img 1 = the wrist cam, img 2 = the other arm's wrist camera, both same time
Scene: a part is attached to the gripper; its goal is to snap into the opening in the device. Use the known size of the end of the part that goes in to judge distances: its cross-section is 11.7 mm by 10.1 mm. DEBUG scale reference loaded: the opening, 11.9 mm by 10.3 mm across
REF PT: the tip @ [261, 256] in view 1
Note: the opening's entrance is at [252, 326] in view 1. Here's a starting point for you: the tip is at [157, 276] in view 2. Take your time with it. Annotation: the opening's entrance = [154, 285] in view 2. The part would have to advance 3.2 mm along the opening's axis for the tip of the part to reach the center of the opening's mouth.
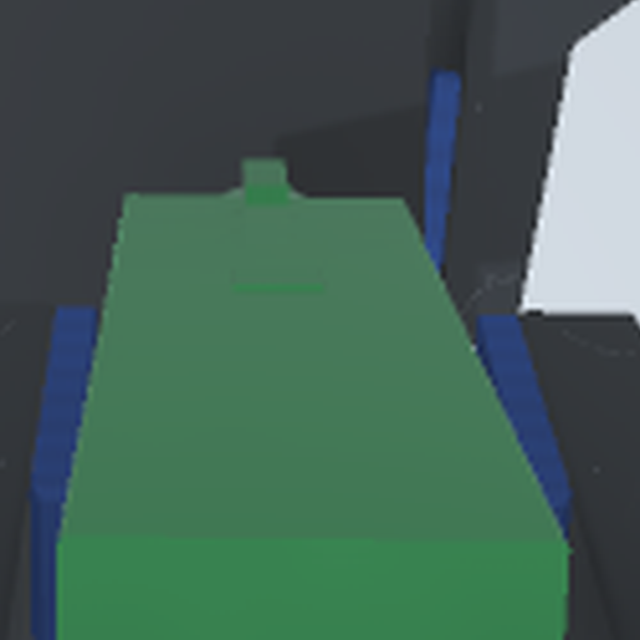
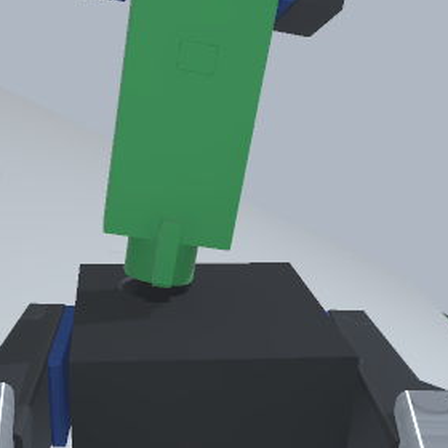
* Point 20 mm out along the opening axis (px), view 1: [311, 377]
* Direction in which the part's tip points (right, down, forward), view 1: [-0.03, -0.28, 0.96]
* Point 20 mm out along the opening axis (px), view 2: [156, 153]
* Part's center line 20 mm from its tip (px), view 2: [180, 135]
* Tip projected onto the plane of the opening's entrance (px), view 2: [157, 297]
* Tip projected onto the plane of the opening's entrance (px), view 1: [252, 250]

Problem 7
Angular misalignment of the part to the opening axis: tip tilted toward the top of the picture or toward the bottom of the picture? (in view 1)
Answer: Up

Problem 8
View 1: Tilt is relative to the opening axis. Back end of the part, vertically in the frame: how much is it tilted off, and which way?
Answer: 5.8°, down

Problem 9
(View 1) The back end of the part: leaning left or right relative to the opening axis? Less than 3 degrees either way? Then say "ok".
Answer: Left

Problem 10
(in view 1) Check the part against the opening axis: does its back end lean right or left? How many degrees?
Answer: Left, 8.6 degrees

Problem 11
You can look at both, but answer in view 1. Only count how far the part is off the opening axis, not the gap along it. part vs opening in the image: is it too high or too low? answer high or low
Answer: high
